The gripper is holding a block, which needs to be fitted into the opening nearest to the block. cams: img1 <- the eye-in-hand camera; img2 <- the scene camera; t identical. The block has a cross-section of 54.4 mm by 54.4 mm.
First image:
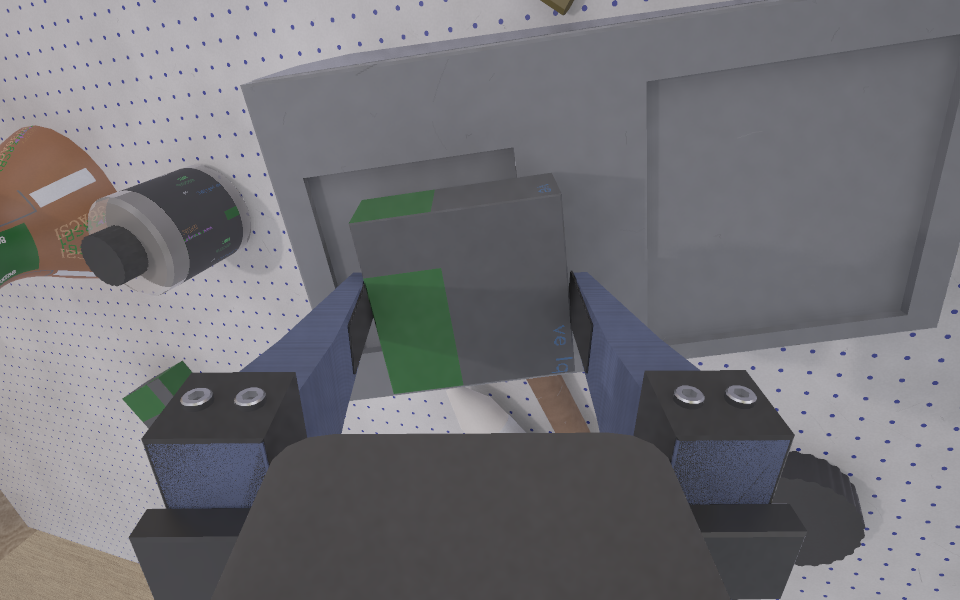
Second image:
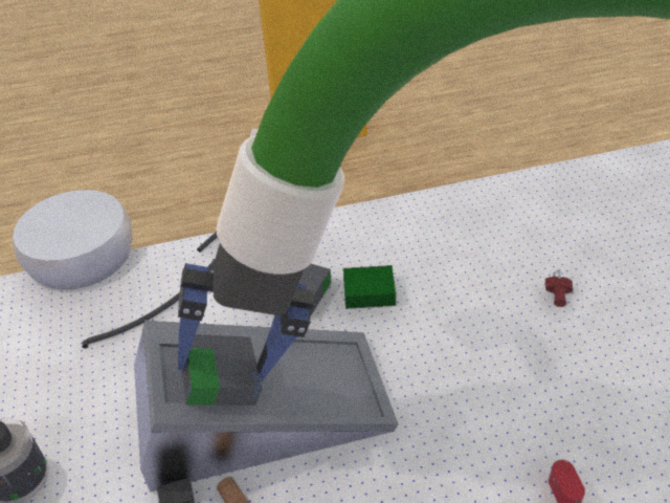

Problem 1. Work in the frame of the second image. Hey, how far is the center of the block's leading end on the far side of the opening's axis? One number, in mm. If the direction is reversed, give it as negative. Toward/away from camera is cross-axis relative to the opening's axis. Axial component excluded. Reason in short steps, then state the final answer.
The second image: leading end at (216, 377), opening at (200, 373)
The first image: leading end at (470, 272), opening at (426, 260)
Let g be the gap along the axis, d the offset away from the second image's camera, and s the offset to the right in the second image
s ≈ 13.6 mm
In the second image it looks 0.2 mm out along the axis: 0.68 g + 0.73 d - 0.01 s = 0.2
In the first image it looks 1.2 mm out along the axis: 0.4 g - 0.91 d + 0.03 s = 1.2
Solving: g = 1.0 mm, d = -0.4 mm
Answer: -0.4
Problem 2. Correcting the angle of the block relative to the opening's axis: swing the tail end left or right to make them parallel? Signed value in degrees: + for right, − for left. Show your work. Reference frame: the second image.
Leading end at (216, 377)
20 mm back along its center line: (222, 361)
If it were straight, that would be at (222, 361)
The difference has a component of 0.0 px right
At about 1.29 px/mm, that's 0.0 / 1.29 = 0.0 mm
Its tail end leans asin(0.0 / 20) = 0° that way
Answer: 0
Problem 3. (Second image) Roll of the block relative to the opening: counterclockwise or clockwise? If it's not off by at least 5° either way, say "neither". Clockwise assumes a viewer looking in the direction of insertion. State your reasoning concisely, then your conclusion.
Across its leading end, its midline runs from (182, 377) to (249, 378)
Matched to the opening, that would run from (182, 377) to (249, 378)
So it's rolled about 0°
Answer: neither
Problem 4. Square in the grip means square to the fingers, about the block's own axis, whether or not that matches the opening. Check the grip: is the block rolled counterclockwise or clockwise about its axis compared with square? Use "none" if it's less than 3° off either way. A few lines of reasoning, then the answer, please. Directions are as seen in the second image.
Across its leading end, its midline runs from (182, 377) to (249, 378)
Square in the fingers, that would run from (182, 373) to (250, 382)
So it's rolled about 8° counterclockwise
Answer: Counterclockwise
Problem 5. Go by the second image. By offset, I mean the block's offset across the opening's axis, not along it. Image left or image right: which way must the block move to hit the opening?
Image left
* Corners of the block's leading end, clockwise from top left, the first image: (361, 199), (551, 172), (565, 336), (401, 357)
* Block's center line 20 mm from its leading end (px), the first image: (470, 302)
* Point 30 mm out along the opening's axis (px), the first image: (418, 306)
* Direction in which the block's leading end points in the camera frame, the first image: [-0.02, -0.46, 0.89]
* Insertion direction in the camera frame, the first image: [-0.02, -0.46, 0.89]
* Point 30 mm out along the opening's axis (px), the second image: (208, 347)
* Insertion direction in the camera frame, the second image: [-0.32, 0.76, 0.57]
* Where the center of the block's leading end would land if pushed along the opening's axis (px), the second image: (216, 378)
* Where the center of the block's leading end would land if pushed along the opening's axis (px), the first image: (470, 270)
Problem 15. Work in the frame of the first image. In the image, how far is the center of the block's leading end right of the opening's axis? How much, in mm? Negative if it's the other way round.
+13.4
